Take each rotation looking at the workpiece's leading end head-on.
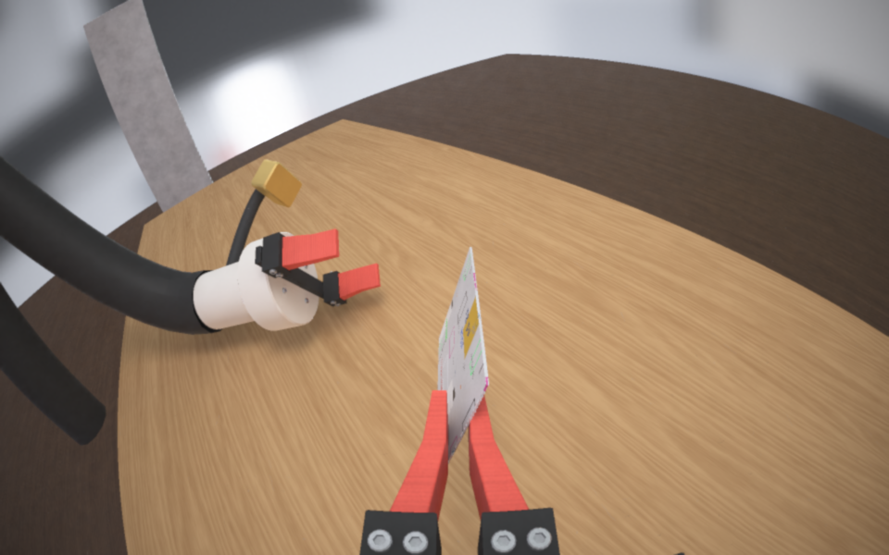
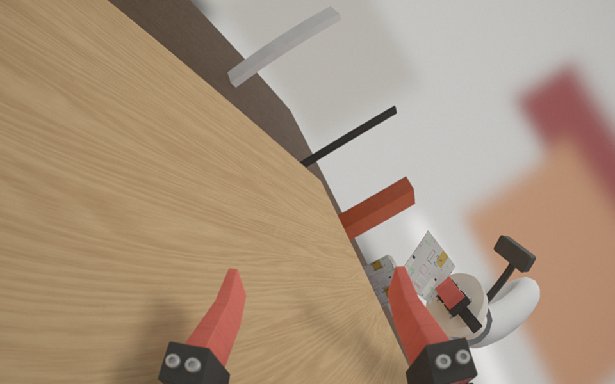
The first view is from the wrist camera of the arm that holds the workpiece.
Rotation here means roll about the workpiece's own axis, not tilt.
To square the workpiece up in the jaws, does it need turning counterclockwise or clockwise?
Clockwise

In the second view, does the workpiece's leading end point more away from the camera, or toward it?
Toward
